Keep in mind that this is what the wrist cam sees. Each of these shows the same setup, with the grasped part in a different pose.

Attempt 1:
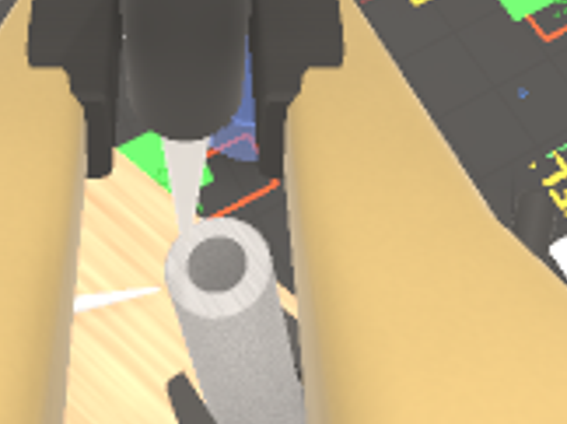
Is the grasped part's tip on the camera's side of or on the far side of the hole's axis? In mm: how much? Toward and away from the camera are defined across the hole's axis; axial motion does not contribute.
far side, 1.1 mm

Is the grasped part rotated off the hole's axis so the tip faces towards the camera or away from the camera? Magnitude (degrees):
away, 13°

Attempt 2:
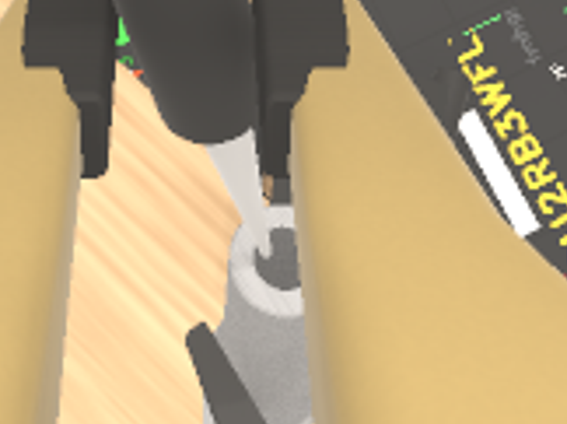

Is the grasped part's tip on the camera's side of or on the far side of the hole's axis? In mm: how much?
camera's side, 0.7 mm

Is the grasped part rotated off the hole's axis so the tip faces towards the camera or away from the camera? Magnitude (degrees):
0°

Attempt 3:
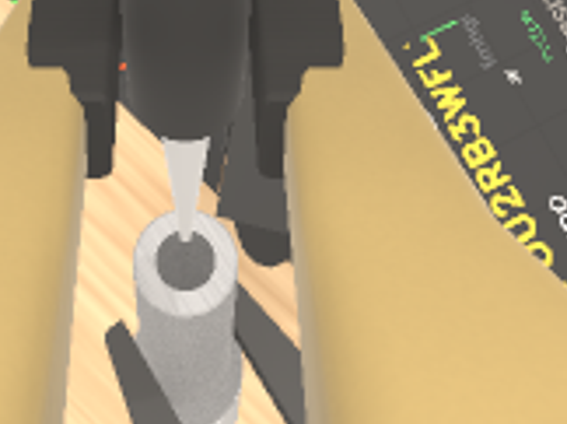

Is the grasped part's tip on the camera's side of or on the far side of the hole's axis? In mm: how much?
0.0 mm

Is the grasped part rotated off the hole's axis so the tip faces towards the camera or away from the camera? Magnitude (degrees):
0°

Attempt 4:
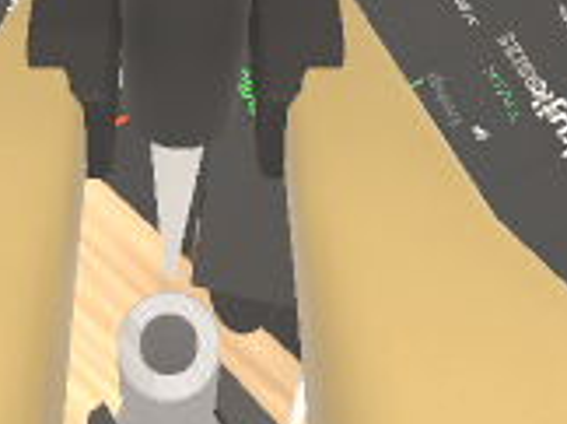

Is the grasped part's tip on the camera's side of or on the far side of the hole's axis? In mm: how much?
far side, 2.5 mm

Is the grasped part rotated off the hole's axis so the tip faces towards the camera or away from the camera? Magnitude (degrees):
towards, 3°

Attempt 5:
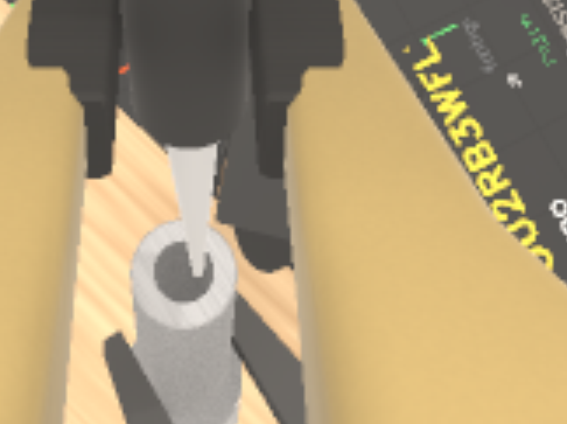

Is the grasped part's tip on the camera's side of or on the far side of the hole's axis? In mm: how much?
camera's side, 3.0 mm

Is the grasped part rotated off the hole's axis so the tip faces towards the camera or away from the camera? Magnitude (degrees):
towards, 5°

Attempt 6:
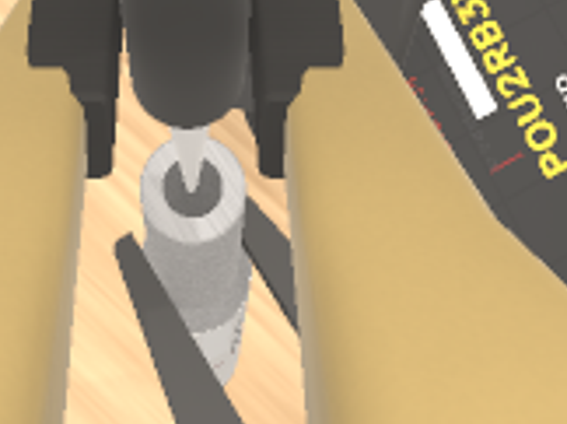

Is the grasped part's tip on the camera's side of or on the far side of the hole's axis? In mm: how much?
camera's side, 0.1 mm

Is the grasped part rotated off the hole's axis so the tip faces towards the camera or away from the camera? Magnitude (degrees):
0°

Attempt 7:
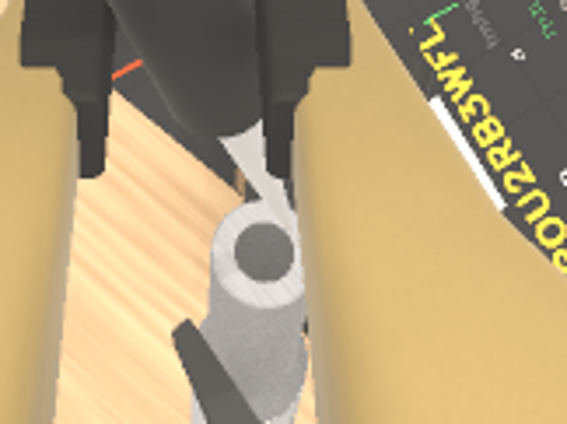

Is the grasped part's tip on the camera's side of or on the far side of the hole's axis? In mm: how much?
far side, 0.8 mm

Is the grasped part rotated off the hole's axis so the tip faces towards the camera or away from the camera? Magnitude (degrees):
away, 3°
